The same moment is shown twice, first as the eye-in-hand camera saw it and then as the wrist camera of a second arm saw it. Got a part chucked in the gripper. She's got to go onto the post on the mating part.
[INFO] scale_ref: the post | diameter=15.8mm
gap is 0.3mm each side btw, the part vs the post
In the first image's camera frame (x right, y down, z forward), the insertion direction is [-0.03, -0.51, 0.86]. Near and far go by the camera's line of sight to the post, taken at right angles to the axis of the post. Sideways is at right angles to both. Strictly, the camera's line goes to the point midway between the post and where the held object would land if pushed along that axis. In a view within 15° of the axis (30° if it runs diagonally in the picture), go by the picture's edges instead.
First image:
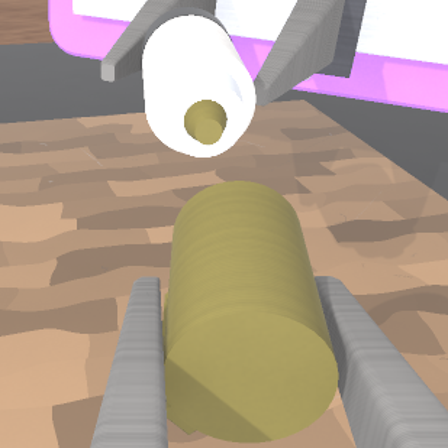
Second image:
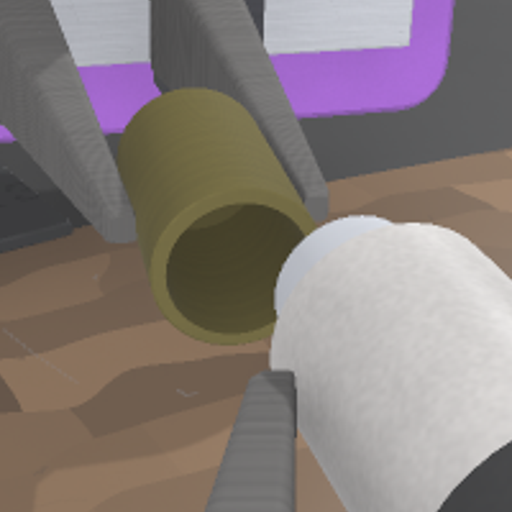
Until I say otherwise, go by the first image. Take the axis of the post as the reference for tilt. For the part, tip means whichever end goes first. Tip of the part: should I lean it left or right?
Left.

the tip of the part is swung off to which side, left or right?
right

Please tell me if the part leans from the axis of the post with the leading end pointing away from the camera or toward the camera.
Away

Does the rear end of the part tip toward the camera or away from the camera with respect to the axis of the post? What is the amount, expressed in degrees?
Toward, 2 degrees

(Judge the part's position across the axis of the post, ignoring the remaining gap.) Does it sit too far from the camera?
Yes.

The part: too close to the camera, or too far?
Too far
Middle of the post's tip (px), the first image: [208, 132]
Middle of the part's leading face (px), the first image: [236, 237]
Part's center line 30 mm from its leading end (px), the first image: [247, 366]
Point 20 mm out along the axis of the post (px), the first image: [223, 183]
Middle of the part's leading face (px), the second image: [239, 270]
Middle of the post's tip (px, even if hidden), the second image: [326, 259]
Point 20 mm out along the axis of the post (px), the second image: [261, 177]
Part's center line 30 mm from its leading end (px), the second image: [194, 165]
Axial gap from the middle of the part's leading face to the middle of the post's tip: 18.3 mm
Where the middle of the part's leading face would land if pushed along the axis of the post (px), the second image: [294, 354]
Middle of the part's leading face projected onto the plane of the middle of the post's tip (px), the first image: [221, 185]
